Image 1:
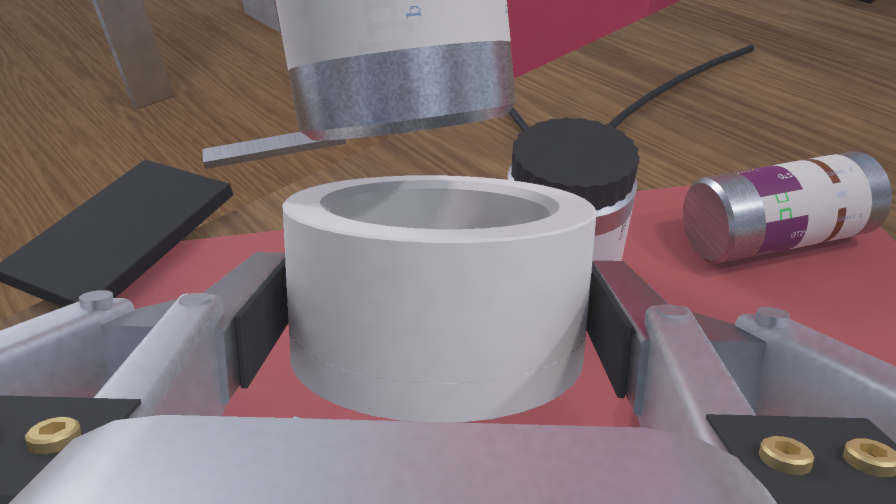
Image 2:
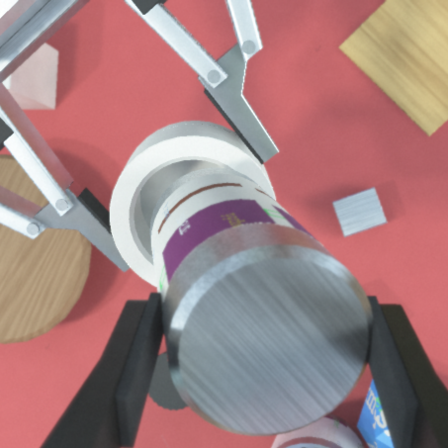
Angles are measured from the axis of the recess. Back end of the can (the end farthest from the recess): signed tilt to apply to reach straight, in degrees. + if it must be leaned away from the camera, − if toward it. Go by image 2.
4°
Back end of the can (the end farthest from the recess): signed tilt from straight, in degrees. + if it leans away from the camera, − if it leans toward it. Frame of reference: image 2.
-4°
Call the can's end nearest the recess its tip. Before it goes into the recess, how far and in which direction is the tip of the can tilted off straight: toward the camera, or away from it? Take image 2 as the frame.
4° away from the camera
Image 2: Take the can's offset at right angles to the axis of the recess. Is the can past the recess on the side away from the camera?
No
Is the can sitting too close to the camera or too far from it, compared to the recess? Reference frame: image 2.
Too close
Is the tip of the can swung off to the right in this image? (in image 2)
No.
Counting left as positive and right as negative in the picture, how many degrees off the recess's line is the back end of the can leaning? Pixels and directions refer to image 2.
-8°
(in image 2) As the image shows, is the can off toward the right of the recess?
Yes
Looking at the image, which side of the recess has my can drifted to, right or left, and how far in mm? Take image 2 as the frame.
Right, 7 mm
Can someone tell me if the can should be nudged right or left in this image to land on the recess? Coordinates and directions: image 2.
It should be nudged left.
